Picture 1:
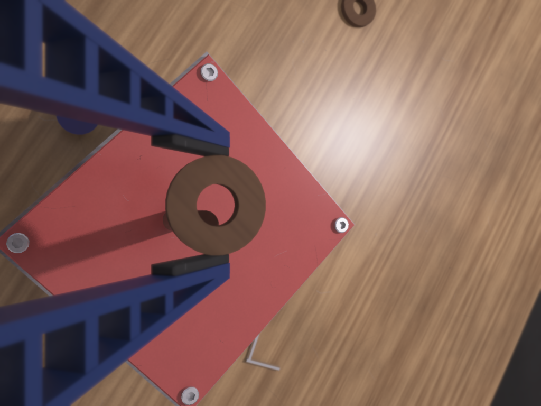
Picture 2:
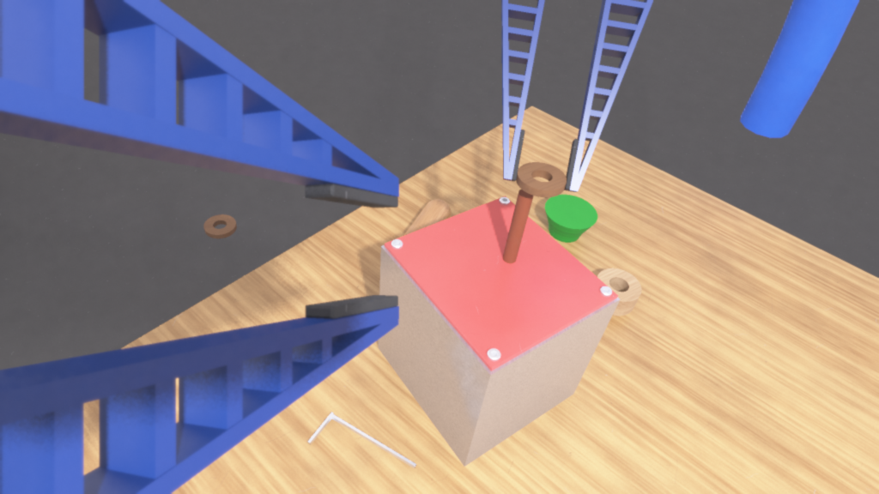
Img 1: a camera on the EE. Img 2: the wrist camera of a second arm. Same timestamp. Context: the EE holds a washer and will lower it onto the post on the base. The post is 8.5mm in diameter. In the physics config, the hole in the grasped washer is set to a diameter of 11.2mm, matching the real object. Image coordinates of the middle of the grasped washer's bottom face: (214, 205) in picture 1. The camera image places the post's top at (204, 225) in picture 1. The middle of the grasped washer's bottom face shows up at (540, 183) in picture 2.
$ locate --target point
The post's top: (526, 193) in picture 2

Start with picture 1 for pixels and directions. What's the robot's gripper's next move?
Tilt the washer's back end 3° right, pivoting on its leading end. Shift the washer 5.8 mm down in the image. Then slide it straight on.
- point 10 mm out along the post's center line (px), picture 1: (213, 226)
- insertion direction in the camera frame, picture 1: [-0.36, 0.00, 0.93]
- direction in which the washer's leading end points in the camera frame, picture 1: [-0.32, -0.02, 0.95]
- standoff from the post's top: 8.6 mm
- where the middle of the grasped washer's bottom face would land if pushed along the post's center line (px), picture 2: (536, 195)
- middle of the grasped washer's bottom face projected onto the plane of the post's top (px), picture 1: (206, 205)
